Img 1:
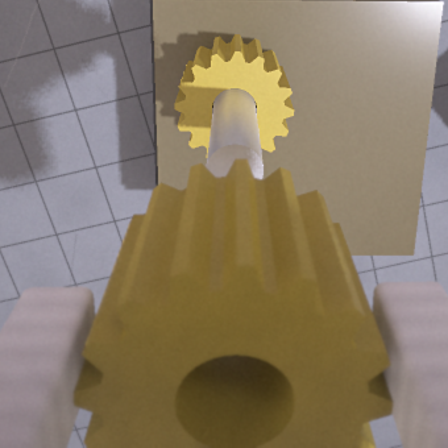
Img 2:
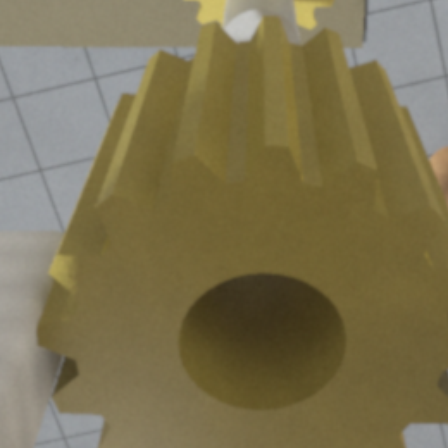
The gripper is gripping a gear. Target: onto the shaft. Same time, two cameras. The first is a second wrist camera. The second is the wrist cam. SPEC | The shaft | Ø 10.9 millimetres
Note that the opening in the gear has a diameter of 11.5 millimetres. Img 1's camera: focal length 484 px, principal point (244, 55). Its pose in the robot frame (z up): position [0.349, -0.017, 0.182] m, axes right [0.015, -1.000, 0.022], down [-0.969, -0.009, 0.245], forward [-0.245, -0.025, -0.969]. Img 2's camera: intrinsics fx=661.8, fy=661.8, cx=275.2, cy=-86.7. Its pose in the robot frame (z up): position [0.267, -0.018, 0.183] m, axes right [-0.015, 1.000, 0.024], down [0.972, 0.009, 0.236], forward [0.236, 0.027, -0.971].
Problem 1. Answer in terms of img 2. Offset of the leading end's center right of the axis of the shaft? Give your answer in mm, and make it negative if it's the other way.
0
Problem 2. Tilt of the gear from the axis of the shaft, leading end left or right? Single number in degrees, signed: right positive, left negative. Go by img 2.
0
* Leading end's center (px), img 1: (234, 260)
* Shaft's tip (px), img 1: (234, 171)
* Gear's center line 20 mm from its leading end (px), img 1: (235, 394)
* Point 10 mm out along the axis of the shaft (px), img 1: (234, 199)
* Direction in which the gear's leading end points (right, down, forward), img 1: [-0.02, -0.24, 0.97]
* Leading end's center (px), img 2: (261, 159)
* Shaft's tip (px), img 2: (260, 46)
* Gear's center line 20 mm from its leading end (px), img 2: (262, 331)
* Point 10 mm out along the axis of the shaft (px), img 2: (260, 81)
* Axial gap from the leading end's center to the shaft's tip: 26 mm
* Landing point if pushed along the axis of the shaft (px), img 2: (261, 46)
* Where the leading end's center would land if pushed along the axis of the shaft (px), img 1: (234, 170)
